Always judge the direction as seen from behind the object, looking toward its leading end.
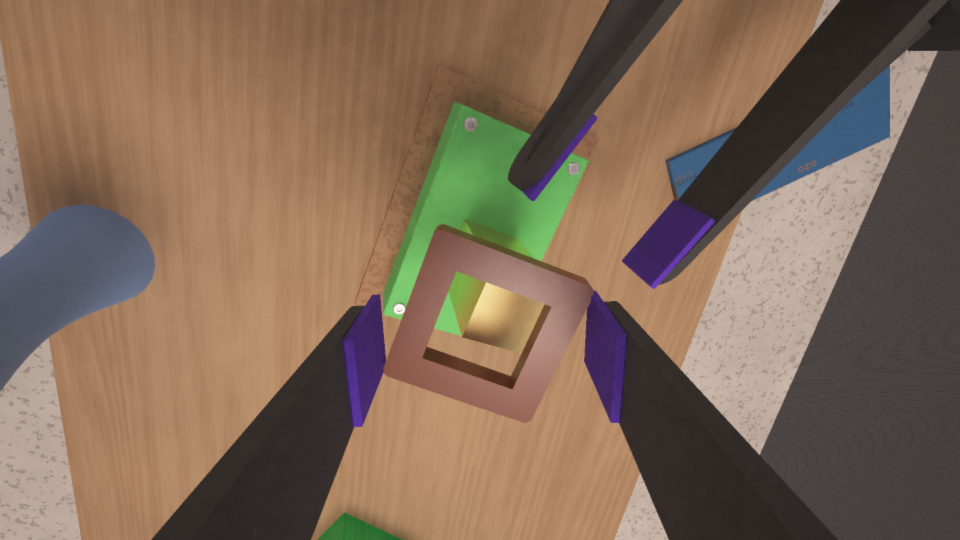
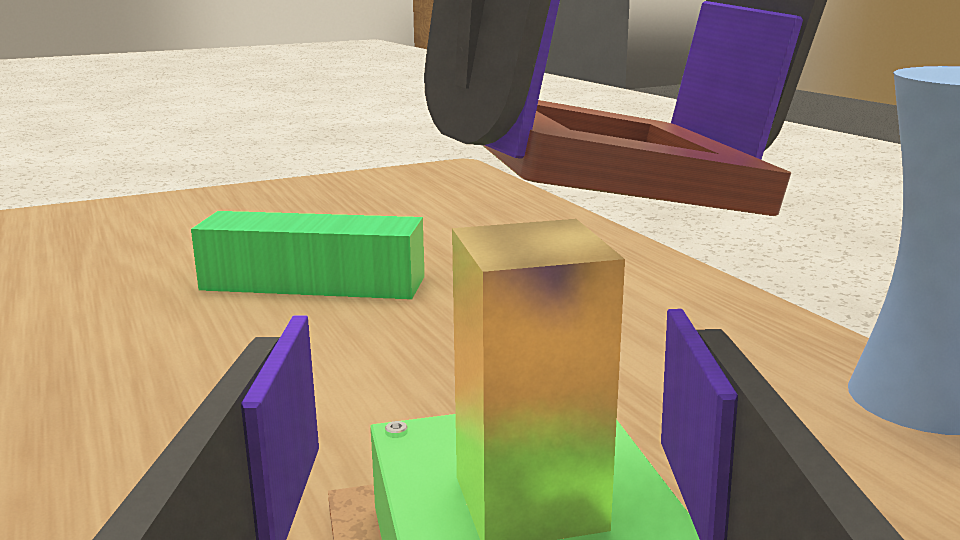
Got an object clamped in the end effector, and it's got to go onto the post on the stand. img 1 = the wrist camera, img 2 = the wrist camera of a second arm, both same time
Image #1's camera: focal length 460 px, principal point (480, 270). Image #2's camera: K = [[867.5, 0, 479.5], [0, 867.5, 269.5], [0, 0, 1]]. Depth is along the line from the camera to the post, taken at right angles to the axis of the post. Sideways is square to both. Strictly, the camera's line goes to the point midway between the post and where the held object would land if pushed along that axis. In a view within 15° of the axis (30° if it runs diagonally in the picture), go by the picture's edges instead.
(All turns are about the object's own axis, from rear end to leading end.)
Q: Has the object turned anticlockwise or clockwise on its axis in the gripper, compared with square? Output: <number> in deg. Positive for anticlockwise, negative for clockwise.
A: -22.6
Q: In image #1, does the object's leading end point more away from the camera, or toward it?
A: away
